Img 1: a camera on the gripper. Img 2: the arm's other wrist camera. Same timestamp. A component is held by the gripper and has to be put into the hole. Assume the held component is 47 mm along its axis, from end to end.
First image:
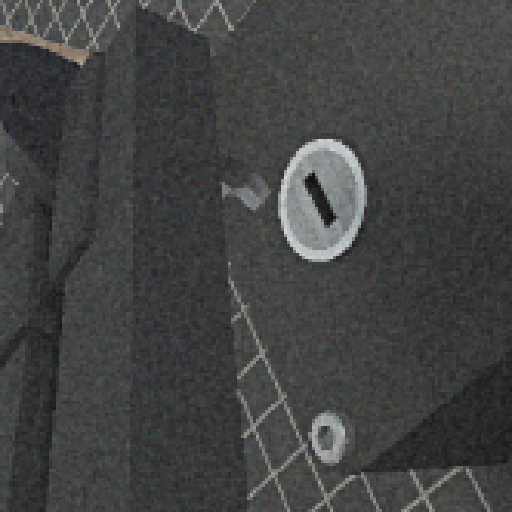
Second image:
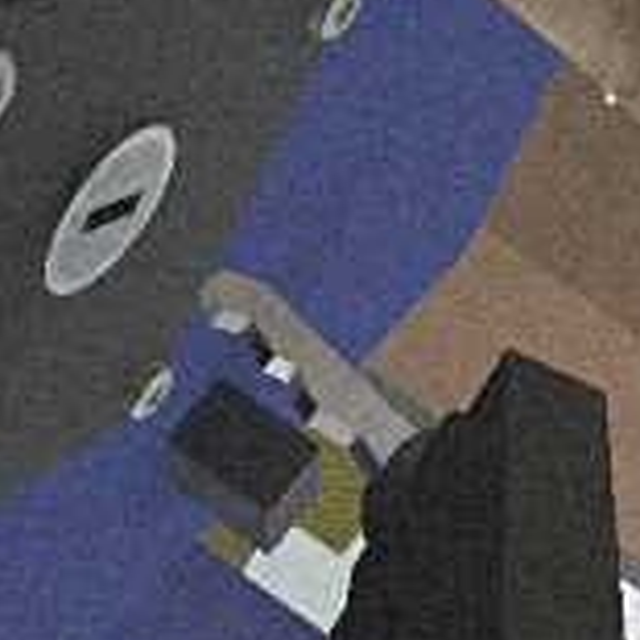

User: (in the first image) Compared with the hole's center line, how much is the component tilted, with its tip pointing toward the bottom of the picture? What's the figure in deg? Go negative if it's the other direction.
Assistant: 7
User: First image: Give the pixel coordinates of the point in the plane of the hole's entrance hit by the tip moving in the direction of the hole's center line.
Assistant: (319, 199)
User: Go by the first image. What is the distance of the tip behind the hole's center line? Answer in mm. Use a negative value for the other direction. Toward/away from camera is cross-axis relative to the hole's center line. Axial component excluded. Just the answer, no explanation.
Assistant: 0.1
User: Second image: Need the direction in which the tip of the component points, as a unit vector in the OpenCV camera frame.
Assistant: [-0.72, -0.70, -0.05]
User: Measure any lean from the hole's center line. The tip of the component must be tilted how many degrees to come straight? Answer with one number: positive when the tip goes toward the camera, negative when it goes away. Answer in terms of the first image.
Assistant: +8°
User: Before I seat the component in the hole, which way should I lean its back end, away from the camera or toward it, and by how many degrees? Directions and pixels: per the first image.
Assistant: Away from the camera, by 8 degrees.
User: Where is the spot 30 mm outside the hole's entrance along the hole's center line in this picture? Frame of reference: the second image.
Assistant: (395, 412)
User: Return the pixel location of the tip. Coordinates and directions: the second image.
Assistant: (211, 281)
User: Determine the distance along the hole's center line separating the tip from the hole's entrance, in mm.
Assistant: 10.5
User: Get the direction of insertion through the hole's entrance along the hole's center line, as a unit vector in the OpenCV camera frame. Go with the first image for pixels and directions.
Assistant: [0.82, 0.14, 0.56]
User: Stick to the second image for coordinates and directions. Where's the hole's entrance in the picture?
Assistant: (112, 211)
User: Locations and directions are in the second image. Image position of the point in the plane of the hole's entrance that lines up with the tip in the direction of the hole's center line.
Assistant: (113, 211)
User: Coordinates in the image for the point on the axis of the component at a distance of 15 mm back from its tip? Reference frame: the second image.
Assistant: (337, 403)
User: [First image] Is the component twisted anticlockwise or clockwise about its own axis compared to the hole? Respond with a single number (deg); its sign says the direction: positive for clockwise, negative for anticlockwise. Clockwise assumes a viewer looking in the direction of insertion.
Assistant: -3
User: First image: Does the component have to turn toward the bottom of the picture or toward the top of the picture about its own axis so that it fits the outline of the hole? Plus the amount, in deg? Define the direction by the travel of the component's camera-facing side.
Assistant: 3 degrees down
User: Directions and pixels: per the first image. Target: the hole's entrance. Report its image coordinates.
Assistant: (320, 199)
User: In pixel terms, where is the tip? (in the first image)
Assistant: (262, 191)
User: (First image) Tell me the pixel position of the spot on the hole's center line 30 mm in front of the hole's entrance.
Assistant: (145, 177)
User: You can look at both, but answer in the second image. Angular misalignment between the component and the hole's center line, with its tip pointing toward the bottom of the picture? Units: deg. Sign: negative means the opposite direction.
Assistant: -9
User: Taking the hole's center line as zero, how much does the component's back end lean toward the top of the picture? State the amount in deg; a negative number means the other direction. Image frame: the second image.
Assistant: -9
